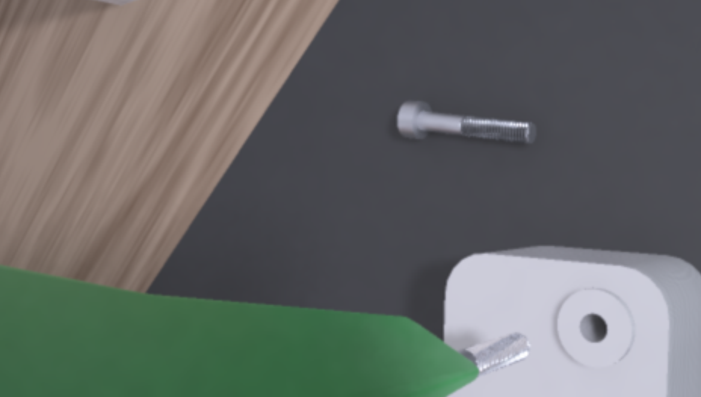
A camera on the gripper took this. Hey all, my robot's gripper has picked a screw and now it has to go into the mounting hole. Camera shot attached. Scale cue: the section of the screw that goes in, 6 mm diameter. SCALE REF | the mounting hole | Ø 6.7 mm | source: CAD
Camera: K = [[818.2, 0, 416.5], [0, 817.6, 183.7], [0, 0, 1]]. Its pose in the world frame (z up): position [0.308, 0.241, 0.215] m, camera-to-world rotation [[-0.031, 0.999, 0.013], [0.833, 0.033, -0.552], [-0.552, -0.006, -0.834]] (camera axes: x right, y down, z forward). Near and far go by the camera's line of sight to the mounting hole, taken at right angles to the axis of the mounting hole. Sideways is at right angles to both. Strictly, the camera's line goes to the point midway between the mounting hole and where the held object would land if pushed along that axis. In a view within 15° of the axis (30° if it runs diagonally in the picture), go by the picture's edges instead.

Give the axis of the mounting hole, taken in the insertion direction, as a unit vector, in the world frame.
[0.00, 0.00, -1.00]
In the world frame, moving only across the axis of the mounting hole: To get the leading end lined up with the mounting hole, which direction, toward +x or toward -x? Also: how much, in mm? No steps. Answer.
2 mm -x
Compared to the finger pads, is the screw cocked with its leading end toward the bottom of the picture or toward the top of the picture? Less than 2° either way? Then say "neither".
neither
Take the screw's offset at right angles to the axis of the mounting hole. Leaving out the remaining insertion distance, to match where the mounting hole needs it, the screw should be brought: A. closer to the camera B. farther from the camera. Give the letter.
A
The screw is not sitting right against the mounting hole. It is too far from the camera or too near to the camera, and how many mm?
Too far from the camera, by 8 mm.
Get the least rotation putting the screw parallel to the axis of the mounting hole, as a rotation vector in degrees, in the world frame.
[0, 0, 0]
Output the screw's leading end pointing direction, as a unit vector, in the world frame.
[0.00, 0.00, -1.00]
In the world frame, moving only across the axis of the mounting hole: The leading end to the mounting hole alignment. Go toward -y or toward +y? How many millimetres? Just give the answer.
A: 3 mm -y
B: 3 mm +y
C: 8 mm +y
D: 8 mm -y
C
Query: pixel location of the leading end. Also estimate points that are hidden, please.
(517, 346)
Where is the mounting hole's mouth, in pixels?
(593, 328)
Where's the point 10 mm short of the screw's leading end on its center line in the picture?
(495, 354)
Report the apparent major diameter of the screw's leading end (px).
28
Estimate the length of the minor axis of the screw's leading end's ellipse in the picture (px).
24
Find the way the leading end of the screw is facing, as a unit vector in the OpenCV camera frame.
[0.55, 0.01, 0.83]
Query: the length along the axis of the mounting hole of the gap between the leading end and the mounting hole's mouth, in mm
23
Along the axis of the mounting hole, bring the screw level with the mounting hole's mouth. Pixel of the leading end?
(562, 330)
